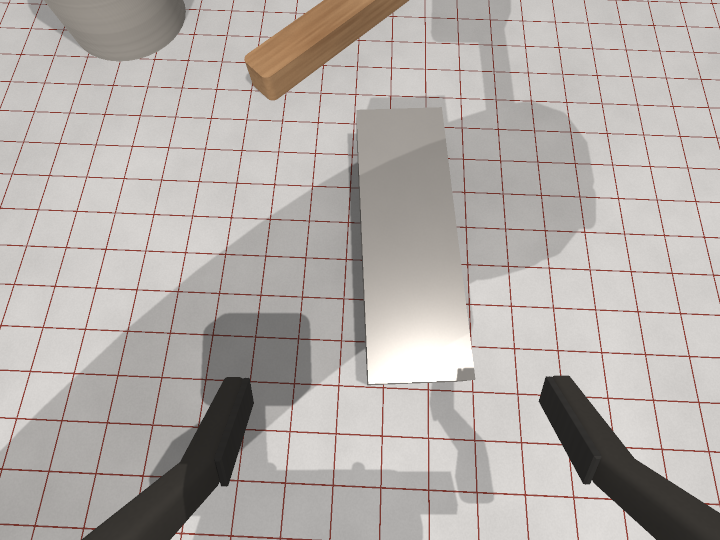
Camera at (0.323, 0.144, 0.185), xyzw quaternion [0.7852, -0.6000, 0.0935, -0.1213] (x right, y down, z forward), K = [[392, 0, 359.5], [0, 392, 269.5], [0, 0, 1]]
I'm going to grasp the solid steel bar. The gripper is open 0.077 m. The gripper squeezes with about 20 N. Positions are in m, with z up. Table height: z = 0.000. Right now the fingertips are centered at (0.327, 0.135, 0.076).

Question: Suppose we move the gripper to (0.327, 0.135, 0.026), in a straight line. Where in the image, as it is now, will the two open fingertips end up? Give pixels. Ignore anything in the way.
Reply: (285, 391) and (484, 390)

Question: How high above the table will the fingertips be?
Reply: 0.026 m

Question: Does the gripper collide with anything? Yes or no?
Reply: No
